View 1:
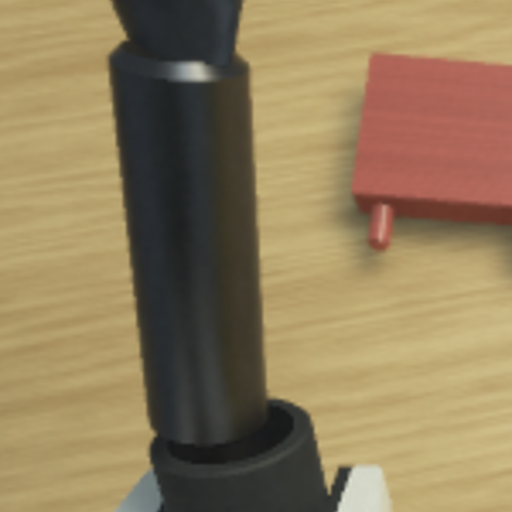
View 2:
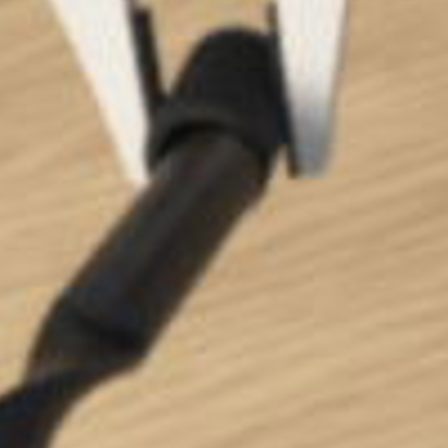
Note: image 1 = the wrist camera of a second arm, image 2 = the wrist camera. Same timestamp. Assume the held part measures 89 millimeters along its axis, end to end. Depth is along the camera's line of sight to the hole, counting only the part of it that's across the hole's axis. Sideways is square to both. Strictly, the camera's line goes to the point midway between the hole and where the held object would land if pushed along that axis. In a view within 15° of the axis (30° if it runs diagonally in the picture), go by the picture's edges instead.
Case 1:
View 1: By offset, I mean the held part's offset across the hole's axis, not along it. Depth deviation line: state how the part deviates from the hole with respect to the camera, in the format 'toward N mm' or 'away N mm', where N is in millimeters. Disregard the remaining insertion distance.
away 1.0 mm
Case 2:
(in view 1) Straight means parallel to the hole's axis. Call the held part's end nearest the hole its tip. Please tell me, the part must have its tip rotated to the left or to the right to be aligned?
To the right.
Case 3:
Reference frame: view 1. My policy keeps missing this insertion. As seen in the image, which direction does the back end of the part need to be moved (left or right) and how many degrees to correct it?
Left, 8 degrees
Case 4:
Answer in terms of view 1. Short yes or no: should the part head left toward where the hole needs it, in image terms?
No
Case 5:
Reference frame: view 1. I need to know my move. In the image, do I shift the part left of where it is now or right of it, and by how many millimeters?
Right of it, 1.9 mm
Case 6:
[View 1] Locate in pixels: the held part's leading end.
[209, 425]
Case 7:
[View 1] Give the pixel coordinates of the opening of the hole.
[231, 432]
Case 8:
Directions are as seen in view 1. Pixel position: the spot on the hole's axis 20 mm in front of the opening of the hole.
[185, 260]
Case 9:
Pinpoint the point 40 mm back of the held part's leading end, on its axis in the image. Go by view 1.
[178, 48]
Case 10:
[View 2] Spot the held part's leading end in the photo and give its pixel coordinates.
[220, 168]
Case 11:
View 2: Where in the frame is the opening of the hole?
[205, 165]
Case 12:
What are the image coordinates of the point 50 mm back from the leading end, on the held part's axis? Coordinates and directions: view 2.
[55, 390]
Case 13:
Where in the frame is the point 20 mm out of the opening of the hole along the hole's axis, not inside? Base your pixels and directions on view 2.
[171, 241]
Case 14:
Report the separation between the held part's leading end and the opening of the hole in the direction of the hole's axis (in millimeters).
0.9 mm
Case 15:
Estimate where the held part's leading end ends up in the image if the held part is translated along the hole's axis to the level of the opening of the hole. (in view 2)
[221, 164]
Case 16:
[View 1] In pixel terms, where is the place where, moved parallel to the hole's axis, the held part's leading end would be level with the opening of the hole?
[211, 432]
